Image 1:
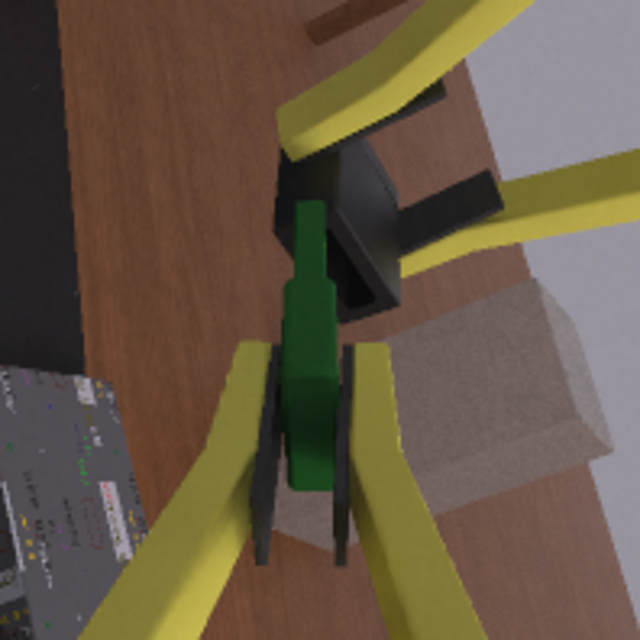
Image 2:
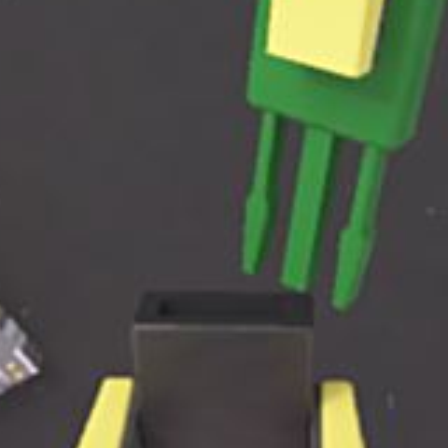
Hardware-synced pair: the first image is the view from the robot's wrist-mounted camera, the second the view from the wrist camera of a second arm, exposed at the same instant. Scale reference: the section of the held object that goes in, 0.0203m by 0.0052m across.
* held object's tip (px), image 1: [311, 244]
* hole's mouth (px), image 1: [338, 270]
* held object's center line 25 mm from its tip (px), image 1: [311, 328]
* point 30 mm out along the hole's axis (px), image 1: [334, 391]
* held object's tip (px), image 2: [299, 283]
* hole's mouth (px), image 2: [225, 308]
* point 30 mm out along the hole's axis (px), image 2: [220, 125]
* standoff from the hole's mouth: 5 mm
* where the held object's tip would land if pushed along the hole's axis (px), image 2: [298, 311]
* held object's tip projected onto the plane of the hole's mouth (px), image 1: [312, 226]

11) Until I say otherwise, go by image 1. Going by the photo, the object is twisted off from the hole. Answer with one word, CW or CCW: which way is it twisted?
CW

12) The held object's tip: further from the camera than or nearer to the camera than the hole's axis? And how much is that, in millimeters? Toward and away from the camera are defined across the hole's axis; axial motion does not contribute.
11 mm nearer

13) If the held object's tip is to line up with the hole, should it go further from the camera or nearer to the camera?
further

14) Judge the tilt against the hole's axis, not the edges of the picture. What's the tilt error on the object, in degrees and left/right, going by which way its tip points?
2° left

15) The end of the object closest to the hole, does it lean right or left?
It leans left.

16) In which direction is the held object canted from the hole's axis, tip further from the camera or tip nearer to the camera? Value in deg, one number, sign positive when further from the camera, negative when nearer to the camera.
10

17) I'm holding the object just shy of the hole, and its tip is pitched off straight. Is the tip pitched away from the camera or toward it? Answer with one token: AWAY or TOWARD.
AWAY

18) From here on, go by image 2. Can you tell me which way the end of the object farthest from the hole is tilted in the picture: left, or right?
Right

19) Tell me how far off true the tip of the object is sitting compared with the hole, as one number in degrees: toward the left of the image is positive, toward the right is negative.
8°
